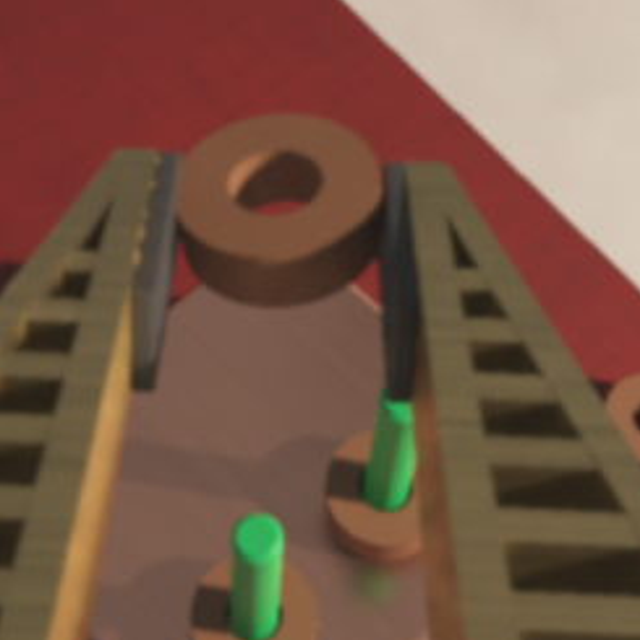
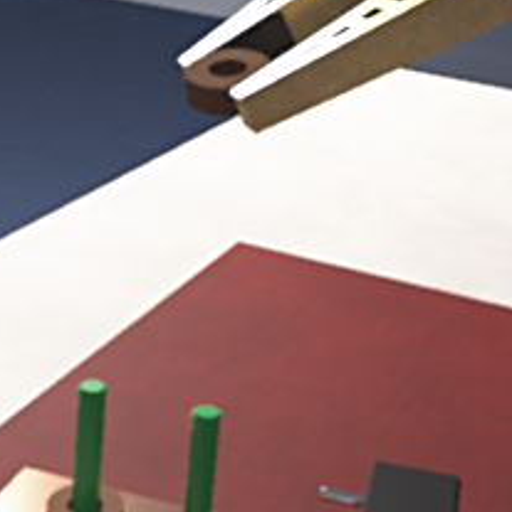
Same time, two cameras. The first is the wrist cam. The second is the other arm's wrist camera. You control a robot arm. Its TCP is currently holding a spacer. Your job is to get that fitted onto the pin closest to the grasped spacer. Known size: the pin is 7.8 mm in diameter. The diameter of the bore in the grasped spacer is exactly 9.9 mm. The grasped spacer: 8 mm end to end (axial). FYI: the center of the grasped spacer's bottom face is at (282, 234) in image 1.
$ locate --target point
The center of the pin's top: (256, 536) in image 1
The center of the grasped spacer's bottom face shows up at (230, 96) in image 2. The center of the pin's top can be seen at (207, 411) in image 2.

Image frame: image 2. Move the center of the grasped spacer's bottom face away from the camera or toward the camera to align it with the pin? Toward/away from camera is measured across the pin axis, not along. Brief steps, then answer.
Image 2: bottom at (230, 96), pin at (207, 411)
Image 1: bottom at (282, 234), pin at (256, 536)
Let g be the gap along the axis, d the offset away from image 2's camera, and s the offset to the right in image 2
s ≈ -1.5 mm
In image 2 it looks 75.9 mm out along the axis: 0.87 g + 0.5 d = 75.9
In image 1 it looks 1.6 mm across the axis (right is positive): 0.89 d - 0.46 s = 1.6
Solving: g = 86.7 mm, d = 1.0 mm
So: Toward

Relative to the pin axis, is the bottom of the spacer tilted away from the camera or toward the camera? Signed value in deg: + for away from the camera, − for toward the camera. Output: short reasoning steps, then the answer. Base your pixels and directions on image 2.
If it were straight, the spacer would be seen about 75° from end-on
It's seen about 63° from end-on
Its back end leans 75 - 63 = 12° toward the camera, so its bottom points away from the camera
So: 12

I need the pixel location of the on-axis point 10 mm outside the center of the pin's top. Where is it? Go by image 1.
(257, 511)

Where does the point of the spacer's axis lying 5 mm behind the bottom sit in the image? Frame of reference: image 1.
(278, 201)

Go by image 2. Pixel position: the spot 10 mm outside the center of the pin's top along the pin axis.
(210, 377)

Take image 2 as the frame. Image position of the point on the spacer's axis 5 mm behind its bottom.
(228, 78)

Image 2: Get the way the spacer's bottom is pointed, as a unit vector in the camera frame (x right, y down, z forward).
[0.03, 0.89, 0.46]

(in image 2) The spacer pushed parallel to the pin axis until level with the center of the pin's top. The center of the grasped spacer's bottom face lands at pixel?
(201, 409)

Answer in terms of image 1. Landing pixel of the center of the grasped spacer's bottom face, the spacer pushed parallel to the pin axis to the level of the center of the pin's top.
(267, 530)
